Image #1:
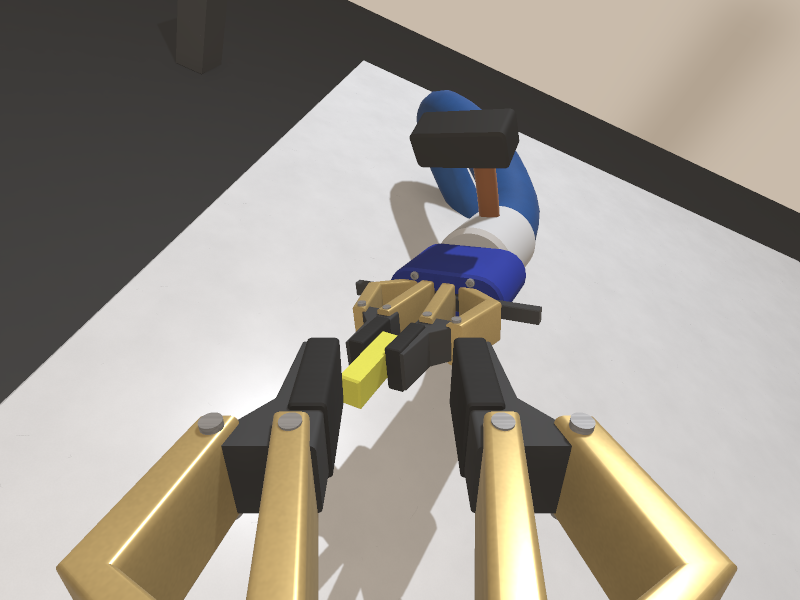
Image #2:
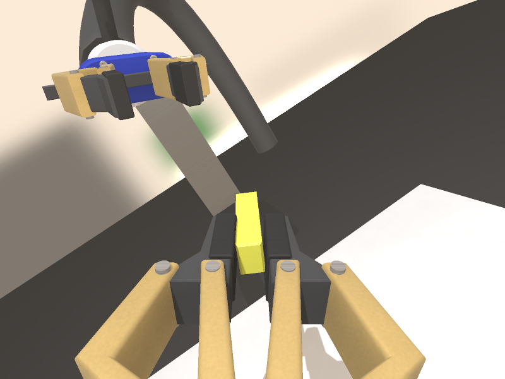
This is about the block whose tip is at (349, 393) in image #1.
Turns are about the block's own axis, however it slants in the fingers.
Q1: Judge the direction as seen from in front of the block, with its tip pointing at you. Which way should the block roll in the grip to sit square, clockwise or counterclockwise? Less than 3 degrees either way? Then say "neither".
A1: Counterclockwise
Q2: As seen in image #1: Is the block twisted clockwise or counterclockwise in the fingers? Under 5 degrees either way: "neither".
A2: Clockwise
